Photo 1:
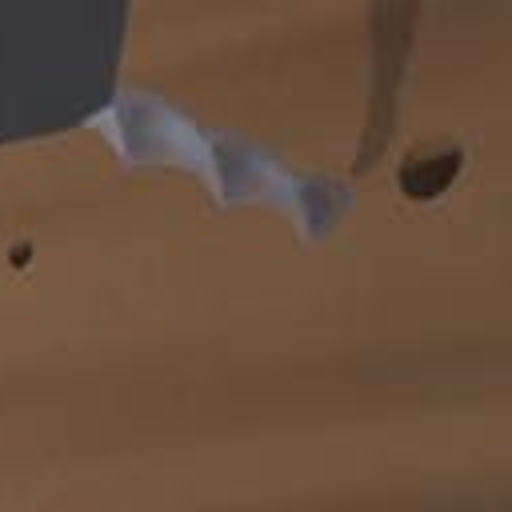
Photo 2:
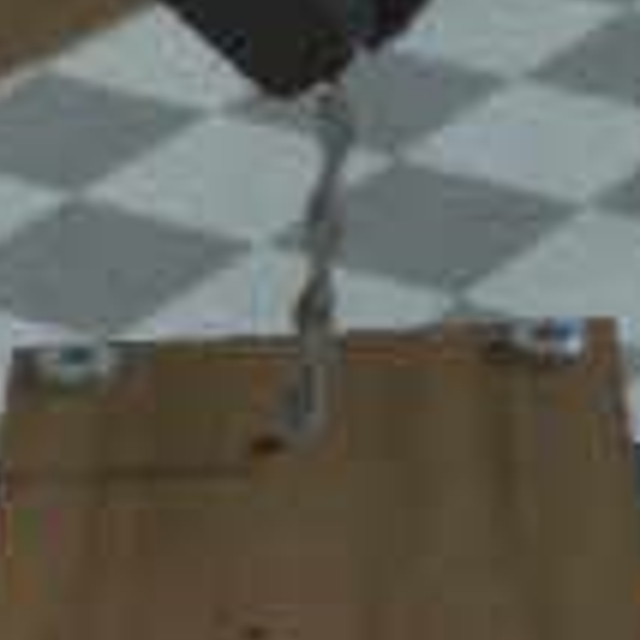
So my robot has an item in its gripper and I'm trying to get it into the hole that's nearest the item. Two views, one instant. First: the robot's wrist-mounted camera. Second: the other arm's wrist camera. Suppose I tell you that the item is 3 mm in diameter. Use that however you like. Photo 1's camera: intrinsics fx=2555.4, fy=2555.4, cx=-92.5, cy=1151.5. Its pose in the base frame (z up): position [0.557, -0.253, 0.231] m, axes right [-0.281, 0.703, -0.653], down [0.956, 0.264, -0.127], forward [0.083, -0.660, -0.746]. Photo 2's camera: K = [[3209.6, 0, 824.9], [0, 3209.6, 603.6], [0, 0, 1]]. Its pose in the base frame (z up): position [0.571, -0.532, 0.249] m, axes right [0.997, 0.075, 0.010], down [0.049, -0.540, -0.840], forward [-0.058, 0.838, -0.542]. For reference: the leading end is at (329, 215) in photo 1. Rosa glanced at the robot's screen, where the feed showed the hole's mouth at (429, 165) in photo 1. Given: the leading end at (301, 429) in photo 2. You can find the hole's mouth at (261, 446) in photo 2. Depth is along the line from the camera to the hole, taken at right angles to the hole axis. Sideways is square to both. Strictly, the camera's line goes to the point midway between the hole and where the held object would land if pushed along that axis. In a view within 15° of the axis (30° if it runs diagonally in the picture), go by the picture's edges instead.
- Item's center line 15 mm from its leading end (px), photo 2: (323, 242)
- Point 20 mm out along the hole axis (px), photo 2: (237, 202)
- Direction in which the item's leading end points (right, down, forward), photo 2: [-0.18, 0.86, 0.47]
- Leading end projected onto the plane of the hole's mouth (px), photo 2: (304, 466)
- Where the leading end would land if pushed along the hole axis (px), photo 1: (363, 241)
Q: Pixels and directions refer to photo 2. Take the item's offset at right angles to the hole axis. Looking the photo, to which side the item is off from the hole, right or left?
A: Right
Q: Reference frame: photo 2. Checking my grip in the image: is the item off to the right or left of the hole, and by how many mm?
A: Right, 3.0 mm
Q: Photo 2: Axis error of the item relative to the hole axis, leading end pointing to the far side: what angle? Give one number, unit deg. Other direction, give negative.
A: -2
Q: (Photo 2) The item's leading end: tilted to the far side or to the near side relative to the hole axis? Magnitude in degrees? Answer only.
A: 2° to the near side
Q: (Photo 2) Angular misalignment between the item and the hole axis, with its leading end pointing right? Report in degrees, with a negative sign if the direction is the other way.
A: -10
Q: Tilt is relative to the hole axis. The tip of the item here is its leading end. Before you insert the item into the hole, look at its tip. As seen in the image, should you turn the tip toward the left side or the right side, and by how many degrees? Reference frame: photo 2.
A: The right side, 10 degrees
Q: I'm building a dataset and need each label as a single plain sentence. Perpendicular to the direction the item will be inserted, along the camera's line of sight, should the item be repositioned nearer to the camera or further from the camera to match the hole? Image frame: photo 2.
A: It should be repositioned further from the camera.
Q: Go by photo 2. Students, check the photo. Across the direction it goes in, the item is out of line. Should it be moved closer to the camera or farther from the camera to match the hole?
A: Farther
